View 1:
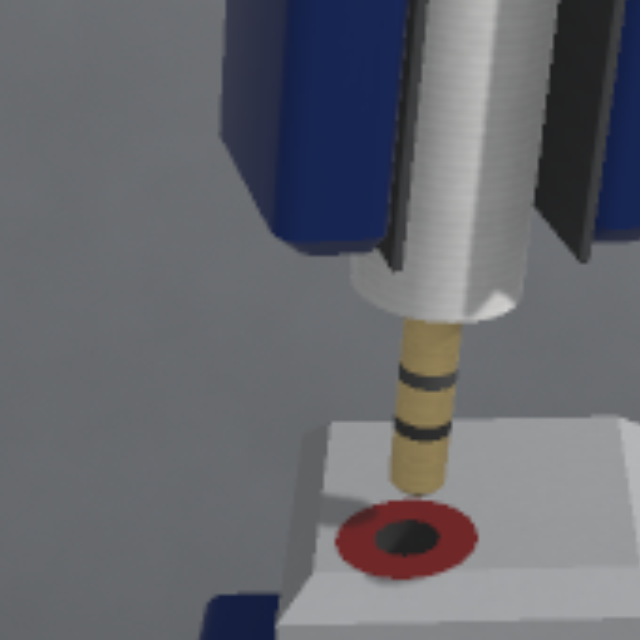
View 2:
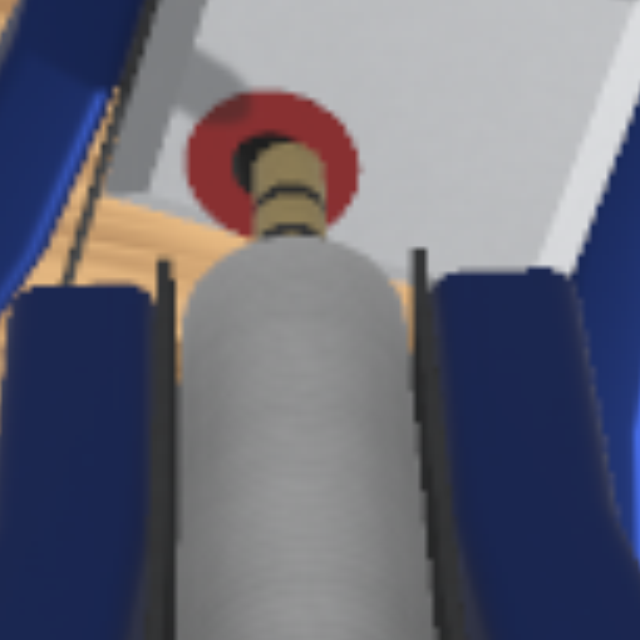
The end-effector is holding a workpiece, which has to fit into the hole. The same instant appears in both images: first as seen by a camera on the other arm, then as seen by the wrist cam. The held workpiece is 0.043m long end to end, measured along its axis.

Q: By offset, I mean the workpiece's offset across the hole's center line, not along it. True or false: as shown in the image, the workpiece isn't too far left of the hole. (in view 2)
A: True
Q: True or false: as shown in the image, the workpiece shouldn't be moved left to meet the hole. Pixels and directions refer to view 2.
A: False
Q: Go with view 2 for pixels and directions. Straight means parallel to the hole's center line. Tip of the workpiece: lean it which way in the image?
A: Right
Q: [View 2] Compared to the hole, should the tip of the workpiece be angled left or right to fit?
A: Right.
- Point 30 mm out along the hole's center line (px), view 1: [391, 80]
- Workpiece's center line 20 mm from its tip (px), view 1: [446, 190]
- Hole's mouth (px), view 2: [271, 166]
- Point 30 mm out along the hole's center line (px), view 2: [201, 525]
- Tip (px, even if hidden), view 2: [288, 168]
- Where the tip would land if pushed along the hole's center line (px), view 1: [417, 522]
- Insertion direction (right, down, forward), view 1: [0.00, 0.91, 0.42]
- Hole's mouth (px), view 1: [406, 538]
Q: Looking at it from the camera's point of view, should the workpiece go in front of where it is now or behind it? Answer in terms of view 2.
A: behind
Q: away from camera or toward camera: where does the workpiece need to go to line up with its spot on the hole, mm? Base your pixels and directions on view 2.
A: away from camera, 1.7 mm
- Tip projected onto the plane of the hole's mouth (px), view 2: [293, 141]
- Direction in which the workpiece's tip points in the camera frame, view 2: [-0.01, -0.42, 0.91]
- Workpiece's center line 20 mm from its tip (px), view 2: [296, 408]
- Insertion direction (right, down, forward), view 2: [0.10, -0.39, 0.92]
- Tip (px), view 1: [416, 485]
